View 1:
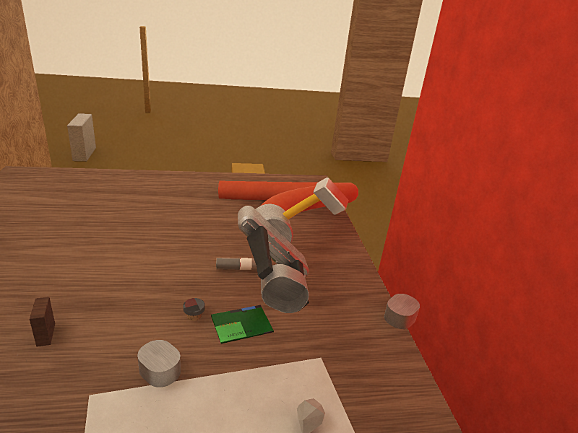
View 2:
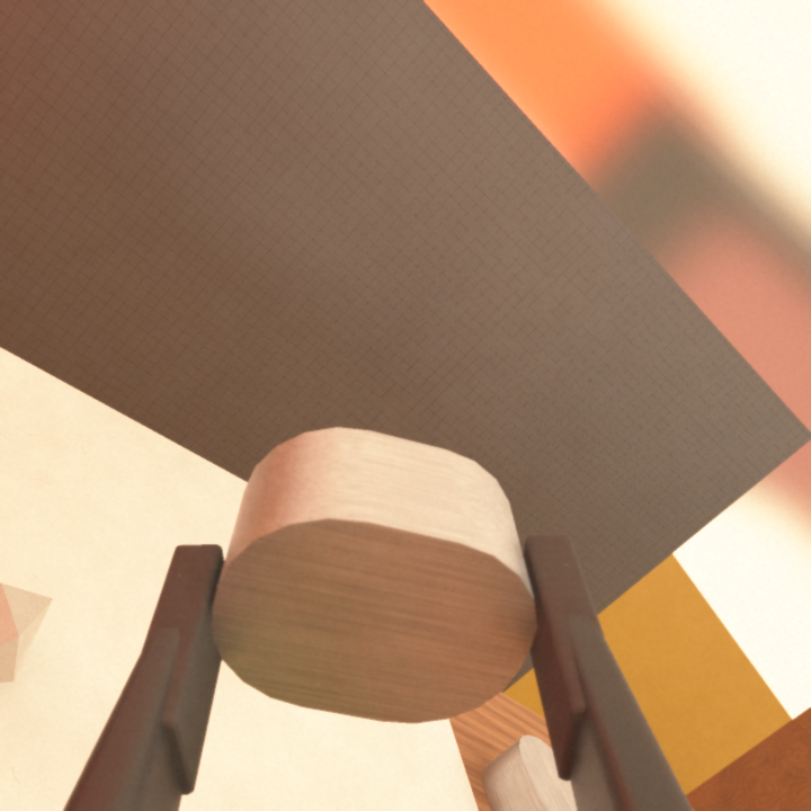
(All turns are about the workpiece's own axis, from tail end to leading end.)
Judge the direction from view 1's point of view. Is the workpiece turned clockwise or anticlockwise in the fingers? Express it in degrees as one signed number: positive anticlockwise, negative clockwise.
+17

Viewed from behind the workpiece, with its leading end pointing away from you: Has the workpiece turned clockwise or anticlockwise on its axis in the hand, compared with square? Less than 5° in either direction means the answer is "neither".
clockwise

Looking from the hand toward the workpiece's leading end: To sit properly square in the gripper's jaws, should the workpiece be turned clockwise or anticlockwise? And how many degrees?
17° anticlockwise

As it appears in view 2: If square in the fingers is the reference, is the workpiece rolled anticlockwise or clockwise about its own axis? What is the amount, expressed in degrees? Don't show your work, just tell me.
17° clockwise
